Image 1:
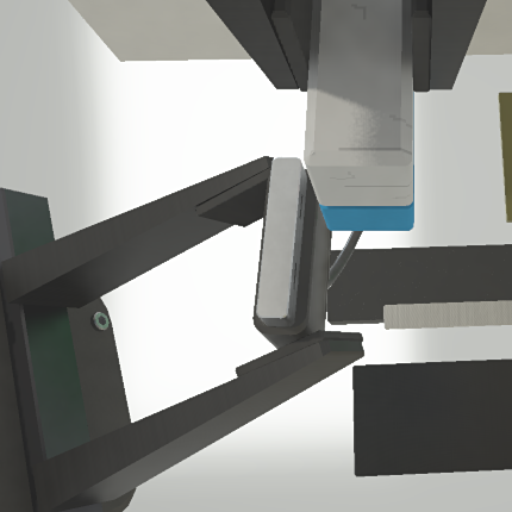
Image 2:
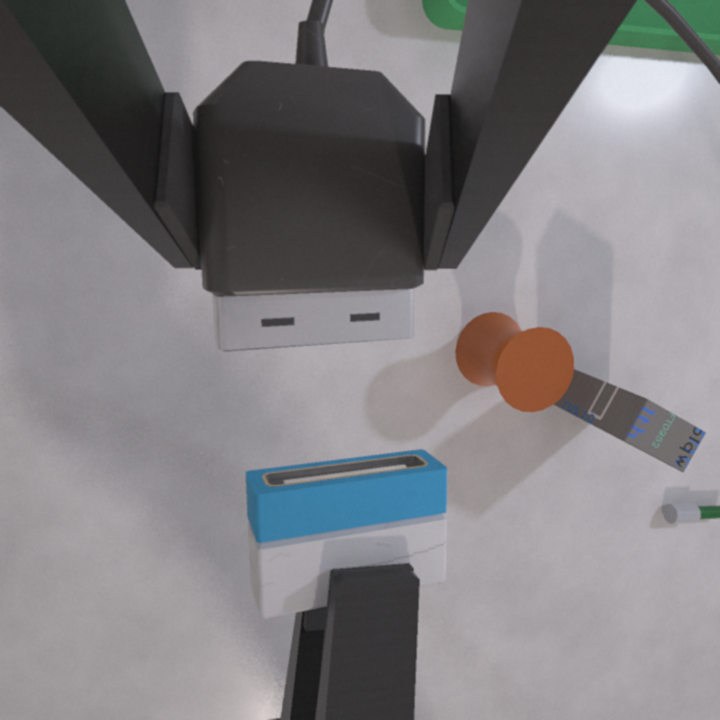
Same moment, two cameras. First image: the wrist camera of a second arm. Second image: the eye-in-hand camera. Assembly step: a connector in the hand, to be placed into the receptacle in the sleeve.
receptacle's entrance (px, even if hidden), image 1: (373, 113)
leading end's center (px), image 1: (279, 233)
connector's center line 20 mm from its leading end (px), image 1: (296, 265)
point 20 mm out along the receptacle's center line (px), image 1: (380, 166)
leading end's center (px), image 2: (318, 342)
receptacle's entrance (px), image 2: (347, 469)
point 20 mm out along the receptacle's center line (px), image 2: (345, 364)
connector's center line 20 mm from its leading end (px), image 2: (314, 204)
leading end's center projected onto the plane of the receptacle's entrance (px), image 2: (321, 515)
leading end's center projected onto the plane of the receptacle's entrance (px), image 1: (246, 173)
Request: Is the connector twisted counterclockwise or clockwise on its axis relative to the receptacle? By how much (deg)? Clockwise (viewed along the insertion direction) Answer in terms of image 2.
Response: counterclockwise, 2°
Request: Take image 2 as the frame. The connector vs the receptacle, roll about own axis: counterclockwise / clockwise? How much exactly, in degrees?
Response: counterclockwise, 2°
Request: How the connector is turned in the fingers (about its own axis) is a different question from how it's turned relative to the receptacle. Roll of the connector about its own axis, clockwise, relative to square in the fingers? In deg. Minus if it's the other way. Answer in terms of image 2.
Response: -20
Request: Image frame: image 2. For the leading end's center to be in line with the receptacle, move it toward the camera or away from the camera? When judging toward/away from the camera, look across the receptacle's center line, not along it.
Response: away
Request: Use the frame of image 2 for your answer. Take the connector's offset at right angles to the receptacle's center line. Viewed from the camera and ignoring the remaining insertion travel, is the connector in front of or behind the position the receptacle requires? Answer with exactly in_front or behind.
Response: in_front
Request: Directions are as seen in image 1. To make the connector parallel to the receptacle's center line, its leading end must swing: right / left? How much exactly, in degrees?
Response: 0°
